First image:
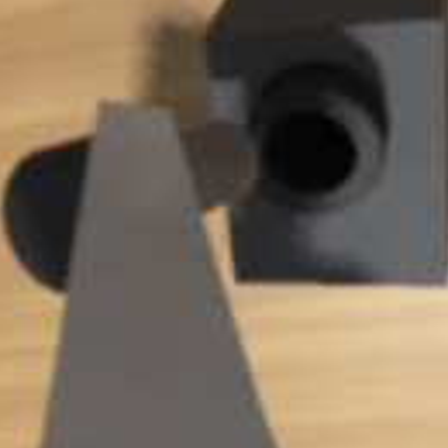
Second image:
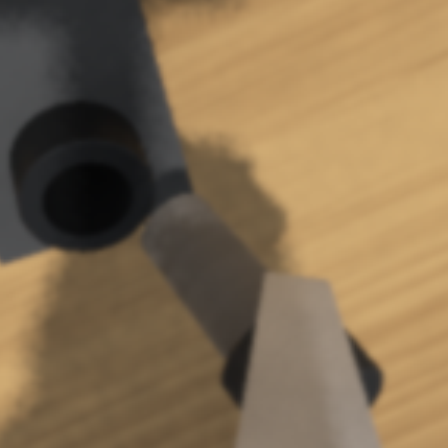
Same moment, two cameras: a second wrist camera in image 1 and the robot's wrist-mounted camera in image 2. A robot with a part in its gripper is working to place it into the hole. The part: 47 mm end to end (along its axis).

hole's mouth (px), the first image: [309, 153]
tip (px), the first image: [222, 159]
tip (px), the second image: [174, 224]
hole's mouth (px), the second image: [87, 200]
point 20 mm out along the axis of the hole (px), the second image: [107, 273]
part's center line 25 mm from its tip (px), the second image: [255, 323]
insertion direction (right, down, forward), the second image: [-0.24, -0.72, 0.65]
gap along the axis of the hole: 9 mm
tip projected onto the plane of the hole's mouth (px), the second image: [163, 193]
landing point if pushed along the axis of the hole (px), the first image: [232, 136]
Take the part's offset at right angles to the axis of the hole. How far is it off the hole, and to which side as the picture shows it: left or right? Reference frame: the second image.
13 mm to the right
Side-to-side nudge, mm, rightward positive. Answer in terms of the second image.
-13 mm
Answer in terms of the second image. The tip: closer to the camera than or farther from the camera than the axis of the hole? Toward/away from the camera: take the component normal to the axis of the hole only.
farther
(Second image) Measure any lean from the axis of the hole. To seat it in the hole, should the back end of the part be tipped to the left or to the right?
left
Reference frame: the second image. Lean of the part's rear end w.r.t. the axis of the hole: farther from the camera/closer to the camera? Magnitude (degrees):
farther, 14.4°
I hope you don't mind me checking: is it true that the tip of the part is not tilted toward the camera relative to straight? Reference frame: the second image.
No
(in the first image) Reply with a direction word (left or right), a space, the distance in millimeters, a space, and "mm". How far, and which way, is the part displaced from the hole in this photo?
left 14 mm
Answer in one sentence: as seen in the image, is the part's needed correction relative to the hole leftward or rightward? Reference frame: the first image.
Its needed correction is rightward.
